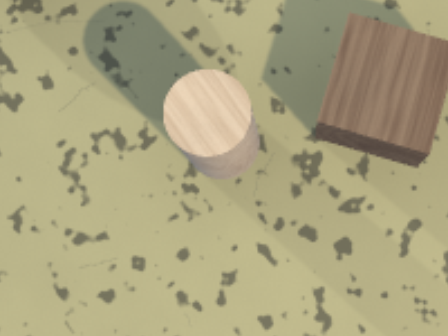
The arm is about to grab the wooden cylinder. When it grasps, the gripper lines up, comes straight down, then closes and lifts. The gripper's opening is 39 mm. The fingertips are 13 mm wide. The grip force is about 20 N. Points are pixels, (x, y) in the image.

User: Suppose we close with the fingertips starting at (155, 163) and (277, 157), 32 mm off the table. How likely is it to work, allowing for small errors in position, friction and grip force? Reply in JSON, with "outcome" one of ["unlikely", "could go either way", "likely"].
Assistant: {"outcome": "could go either way"}
